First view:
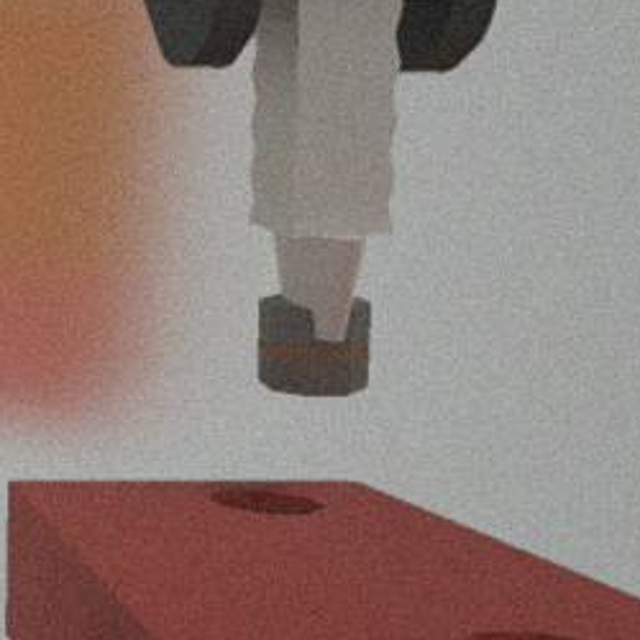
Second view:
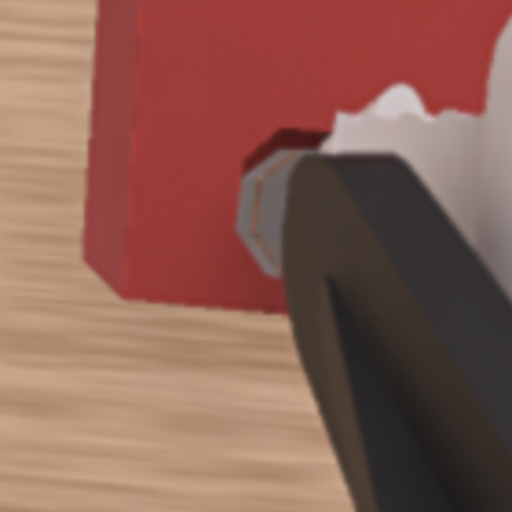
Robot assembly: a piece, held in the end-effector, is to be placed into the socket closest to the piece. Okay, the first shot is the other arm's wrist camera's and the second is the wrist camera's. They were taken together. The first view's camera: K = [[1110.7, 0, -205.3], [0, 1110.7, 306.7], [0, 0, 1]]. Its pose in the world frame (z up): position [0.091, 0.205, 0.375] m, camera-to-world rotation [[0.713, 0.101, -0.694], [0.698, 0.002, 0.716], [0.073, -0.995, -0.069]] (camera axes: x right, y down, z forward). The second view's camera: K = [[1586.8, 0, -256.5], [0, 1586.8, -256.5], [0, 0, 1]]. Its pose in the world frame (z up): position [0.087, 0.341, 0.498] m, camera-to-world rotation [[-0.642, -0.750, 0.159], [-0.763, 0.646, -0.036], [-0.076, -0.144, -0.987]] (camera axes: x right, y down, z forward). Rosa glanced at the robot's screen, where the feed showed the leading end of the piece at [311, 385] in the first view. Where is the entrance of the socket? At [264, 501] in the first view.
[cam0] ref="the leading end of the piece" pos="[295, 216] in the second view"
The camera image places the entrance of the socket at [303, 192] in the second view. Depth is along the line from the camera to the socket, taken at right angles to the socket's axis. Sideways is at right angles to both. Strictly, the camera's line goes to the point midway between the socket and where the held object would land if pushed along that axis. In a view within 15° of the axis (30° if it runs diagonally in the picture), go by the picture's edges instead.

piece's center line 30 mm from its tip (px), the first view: [319, 96]
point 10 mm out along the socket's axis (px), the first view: [267, 407]
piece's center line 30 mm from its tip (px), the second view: [485, 243]
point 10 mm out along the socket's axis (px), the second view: [345, 211]
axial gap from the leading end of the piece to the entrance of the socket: 12 mm
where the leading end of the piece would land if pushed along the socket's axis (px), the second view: [249, 192]
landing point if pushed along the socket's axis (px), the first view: [307, 500]

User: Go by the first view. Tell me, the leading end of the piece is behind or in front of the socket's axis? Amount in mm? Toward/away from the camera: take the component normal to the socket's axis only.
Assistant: behind, 2 mm

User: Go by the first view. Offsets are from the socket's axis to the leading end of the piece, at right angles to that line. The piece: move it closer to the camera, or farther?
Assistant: Closer

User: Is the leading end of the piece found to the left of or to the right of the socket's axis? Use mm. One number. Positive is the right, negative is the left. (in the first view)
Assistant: 4

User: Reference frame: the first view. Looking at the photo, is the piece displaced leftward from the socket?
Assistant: No

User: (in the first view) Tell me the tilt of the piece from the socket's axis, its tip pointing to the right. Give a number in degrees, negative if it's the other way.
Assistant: 0

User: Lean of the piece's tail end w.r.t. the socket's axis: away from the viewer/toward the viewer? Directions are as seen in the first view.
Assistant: toward

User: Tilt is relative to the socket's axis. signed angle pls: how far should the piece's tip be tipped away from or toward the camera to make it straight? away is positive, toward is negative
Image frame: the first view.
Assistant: -7°

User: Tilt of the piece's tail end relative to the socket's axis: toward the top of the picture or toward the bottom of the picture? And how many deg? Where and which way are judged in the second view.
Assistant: up, 7°
